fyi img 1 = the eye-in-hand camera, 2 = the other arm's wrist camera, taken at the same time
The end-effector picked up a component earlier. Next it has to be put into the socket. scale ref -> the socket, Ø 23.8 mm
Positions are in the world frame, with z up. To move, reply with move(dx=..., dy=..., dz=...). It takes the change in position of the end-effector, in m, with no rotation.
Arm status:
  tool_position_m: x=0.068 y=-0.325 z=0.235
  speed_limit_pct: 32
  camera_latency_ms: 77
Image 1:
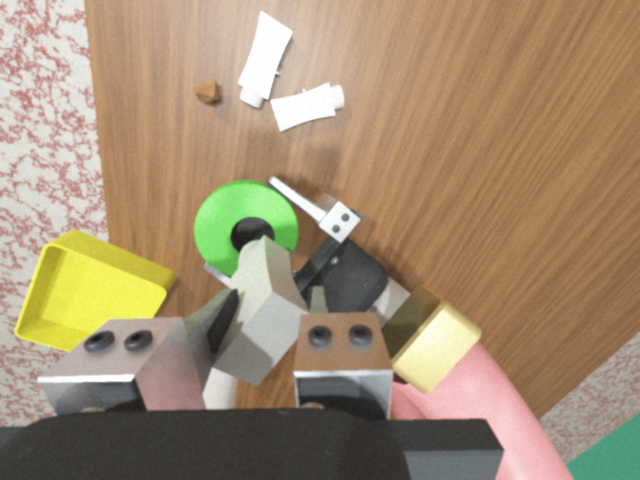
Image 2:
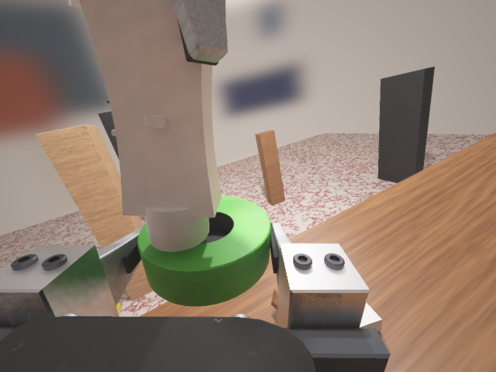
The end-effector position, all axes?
x=0.068 y=-0.325 z=0.235
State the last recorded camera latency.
77 ms
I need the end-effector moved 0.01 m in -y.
move(dx=0.000, dy=-0.010, dz=0.000)
